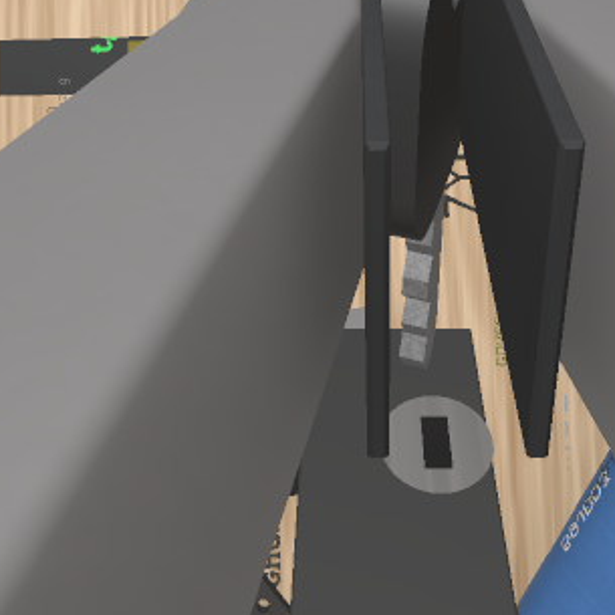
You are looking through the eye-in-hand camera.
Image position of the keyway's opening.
(436, 442)

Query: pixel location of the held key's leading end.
(417, 359)

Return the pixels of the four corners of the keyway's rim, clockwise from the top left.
(420, 416), (447, 416), (453, 469), (424, 469)

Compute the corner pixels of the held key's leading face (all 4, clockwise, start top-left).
(407, 350), (430, 356), (426, 369), (403, 363)

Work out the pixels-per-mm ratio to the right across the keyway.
9.5

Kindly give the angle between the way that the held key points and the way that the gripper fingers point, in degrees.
90 deg

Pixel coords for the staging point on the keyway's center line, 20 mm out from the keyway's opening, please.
(442, 297)

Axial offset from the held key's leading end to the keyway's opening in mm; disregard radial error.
10.9 mm

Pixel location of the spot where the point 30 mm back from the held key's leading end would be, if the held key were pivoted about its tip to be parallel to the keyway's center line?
(423, 104)

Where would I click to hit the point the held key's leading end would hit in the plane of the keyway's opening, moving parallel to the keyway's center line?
(415, 434)

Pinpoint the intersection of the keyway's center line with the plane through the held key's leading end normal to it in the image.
(439, 366)

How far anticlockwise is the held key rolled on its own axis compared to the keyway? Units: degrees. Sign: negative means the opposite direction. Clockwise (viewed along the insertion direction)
-17

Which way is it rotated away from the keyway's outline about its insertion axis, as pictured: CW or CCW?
CW

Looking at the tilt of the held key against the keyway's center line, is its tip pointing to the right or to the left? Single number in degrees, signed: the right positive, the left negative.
-1

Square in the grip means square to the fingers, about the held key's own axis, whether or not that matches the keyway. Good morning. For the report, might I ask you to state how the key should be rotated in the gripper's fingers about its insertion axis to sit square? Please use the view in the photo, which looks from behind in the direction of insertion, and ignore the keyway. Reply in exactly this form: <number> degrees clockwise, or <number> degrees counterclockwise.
17 degrees counterclockwise

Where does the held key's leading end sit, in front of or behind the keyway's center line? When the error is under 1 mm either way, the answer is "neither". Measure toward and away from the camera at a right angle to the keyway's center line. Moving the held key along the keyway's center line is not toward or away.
neither

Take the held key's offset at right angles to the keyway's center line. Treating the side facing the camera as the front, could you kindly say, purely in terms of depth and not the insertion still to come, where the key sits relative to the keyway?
Behind it
